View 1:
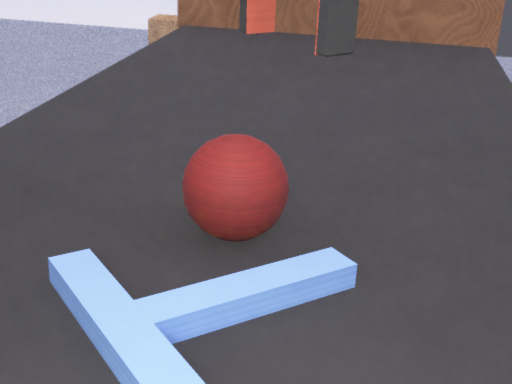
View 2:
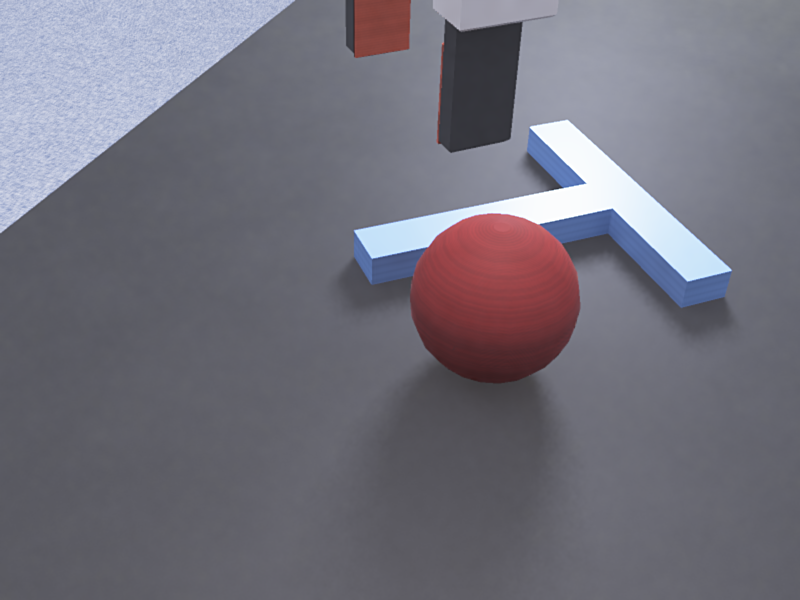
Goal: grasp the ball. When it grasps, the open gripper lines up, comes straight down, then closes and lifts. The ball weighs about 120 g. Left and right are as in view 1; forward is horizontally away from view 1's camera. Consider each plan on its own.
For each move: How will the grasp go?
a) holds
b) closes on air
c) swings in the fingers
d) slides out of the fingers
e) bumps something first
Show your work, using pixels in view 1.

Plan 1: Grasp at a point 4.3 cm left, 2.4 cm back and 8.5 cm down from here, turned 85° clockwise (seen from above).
Open fingertips: (177, 187) and (263, 165)
Their height above the table: 5.0 cm
Way in: a finger hits the ball at (263, 142).
Answer: e

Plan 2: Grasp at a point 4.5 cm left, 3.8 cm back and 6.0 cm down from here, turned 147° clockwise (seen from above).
Open fingertips: (168, 137) and (273, 155)
Their height above the table: 7.5 cm
Way in: clear.
Between the pads: nothing. They close 0.7 cm short of it.
Answer: b
